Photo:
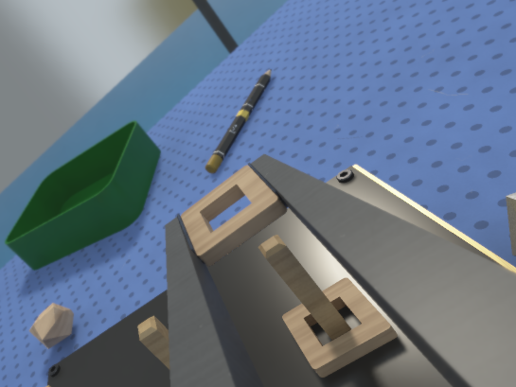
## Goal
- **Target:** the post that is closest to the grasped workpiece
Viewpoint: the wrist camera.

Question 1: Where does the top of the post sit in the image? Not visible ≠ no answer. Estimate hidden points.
[269, 243]

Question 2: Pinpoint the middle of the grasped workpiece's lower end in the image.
[233, 218]

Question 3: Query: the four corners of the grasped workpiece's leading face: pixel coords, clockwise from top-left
[189, 224], [255, 174], [289, 211], [208, 268]

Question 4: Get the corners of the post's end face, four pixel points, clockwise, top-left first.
[260, 244], [273, 236], [278, 243], [265, 251]

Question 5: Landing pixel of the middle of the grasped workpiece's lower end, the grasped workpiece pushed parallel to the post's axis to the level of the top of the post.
[259, 250]

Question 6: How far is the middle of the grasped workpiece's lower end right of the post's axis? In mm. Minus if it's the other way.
-3.5

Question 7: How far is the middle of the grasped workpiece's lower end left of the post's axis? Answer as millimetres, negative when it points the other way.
+3.5

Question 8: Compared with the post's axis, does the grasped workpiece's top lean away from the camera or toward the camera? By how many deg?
0°
